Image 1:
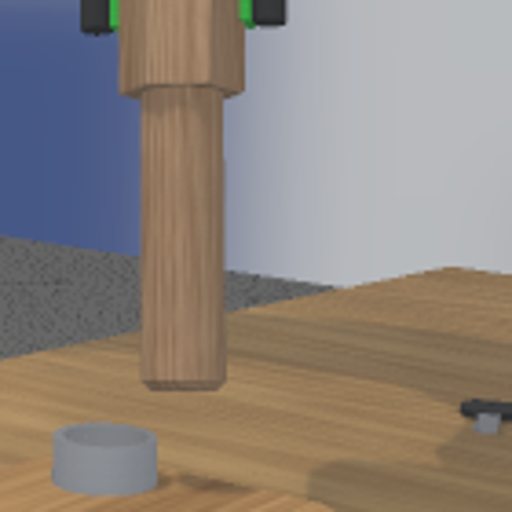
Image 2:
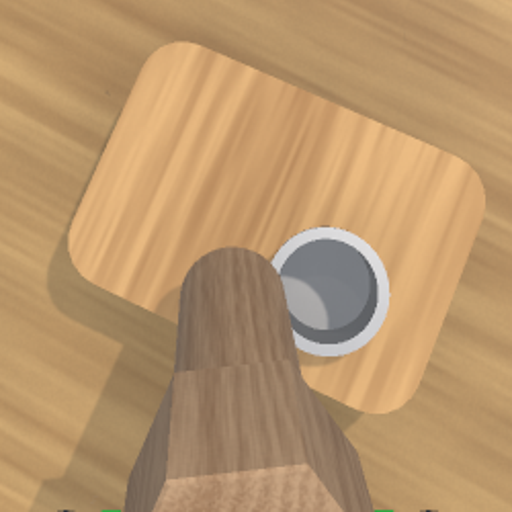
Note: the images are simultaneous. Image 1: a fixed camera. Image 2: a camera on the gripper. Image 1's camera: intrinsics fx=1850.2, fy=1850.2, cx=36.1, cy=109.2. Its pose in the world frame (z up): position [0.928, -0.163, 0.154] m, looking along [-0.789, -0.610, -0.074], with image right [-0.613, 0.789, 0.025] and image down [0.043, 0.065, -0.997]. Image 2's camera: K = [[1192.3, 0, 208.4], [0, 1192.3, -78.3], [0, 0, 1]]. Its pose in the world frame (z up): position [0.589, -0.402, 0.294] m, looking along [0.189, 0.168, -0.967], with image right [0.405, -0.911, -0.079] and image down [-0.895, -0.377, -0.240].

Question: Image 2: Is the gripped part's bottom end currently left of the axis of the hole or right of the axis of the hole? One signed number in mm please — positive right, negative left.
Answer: -18.2
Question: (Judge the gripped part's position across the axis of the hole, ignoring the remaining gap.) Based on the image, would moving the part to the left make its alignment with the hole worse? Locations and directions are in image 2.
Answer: Yes
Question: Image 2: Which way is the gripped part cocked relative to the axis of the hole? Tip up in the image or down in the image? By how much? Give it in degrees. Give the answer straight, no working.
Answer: Up, 14°
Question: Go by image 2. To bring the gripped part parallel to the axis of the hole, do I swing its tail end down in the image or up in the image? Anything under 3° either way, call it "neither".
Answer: Up
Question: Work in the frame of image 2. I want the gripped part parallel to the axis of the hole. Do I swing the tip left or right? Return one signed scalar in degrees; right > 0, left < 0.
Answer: 4
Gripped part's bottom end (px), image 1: (183, 390)
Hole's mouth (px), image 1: (105, 435)
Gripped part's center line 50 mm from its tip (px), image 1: (182, 177)
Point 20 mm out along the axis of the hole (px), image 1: (107, 351)
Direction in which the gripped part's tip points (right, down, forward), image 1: [-0.01, 0.98, -0.18]
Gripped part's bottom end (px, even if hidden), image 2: (232, 296)
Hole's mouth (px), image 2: (327, 291)
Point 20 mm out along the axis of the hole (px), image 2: (329, 297)
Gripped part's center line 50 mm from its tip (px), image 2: (239, 402)
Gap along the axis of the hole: 12.2 mm
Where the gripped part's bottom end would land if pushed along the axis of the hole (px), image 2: (236, 292)
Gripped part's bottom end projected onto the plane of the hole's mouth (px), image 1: (181, 441)
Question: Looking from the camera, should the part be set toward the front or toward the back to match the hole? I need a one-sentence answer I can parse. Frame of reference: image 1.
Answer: It should be set toward the back.
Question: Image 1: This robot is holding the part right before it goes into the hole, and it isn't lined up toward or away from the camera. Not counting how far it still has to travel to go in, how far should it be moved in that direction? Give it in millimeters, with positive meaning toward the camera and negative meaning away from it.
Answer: -2.9 mm
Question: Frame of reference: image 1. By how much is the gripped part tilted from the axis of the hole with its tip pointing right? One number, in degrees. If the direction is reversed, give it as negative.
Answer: 2
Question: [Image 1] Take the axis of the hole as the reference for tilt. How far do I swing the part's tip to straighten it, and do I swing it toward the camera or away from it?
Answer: 15°, away from the camera
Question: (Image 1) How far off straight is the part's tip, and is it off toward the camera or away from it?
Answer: 15°, toward the camera
